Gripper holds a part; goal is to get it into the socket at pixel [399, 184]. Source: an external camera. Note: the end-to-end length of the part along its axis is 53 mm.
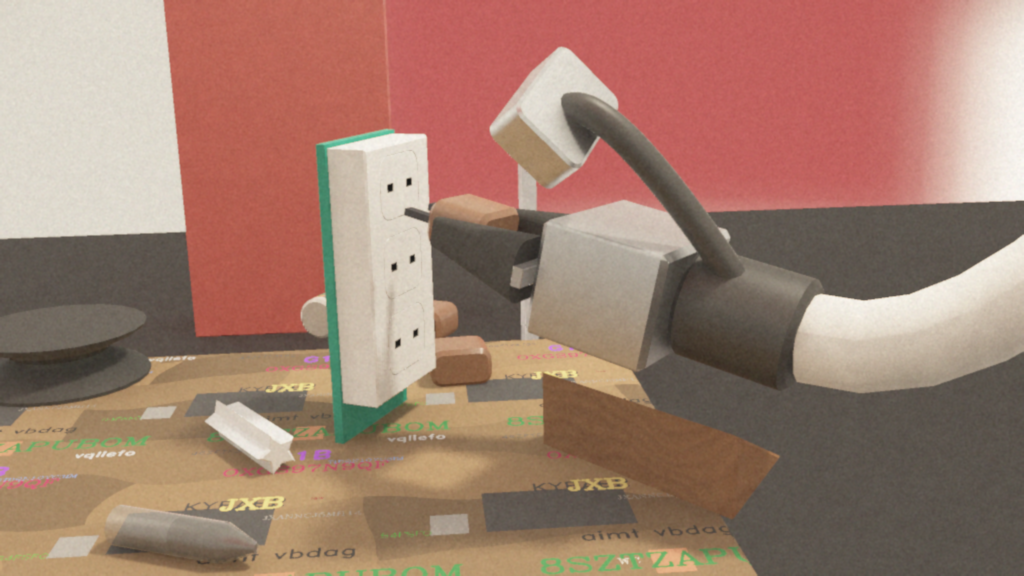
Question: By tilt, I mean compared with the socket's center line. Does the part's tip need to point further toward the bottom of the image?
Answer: Yes
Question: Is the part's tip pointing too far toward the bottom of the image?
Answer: No
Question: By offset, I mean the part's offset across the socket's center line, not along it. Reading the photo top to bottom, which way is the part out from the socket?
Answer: Toward the bottom
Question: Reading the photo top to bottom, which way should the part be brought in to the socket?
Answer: Toward the top
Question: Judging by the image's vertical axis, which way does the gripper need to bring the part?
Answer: Up
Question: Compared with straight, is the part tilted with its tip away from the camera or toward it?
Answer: It's tilted with its tip away from the camera.
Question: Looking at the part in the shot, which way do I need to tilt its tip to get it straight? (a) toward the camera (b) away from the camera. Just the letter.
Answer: a
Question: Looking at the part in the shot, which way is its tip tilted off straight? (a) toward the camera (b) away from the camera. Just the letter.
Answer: b
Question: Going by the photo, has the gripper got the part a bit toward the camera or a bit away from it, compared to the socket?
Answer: A bit toward the camera, 15.5 mm.
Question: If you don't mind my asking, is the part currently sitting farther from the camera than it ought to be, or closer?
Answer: closer
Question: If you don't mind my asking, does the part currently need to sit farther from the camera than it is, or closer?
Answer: farther
